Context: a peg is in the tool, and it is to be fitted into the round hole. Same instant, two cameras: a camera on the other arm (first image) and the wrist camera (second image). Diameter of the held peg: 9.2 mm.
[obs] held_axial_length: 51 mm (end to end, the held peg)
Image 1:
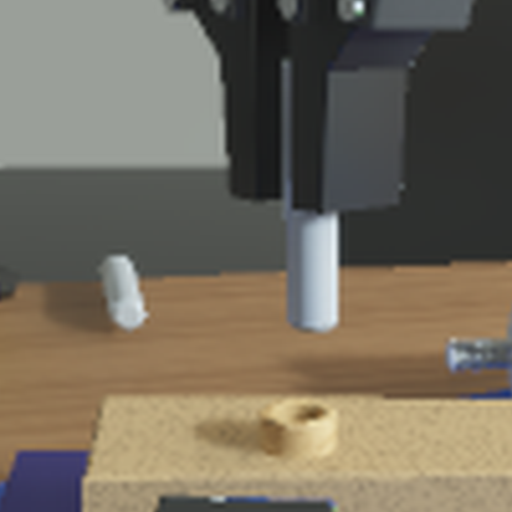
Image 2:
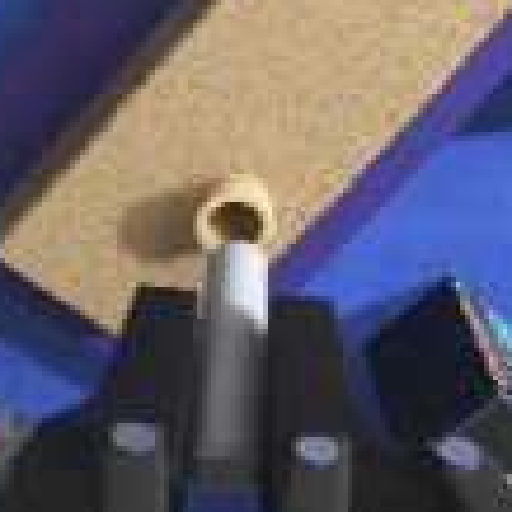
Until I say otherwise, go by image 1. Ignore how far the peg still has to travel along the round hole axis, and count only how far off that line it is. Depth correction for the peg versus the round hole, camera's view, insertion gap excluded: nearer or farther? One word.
nearer

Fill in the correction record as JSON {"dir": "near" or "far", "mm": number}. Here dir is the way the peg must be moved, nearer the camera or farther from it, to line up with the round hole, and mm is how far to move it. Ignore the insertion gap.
{"dir": "near", "mm": 2.2}
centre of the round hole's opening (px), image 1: [298, 411]
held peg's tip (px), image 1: [312, 329]
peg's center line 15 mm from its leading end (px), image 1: [311, 249]
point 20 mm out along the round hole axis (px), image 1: [302, 309]
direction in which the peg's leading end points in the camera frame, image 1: [-0.04, 0.98, 0.21]
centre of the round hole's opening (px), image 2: [233, 226]
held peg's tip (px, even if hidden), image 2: [236, 260]
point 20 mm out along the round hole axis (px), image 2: [240, 291]
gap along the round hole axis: 15.6 mm
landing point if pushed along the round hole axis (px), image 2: [232, 212]
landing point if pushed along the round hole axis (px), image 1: [309, 407]
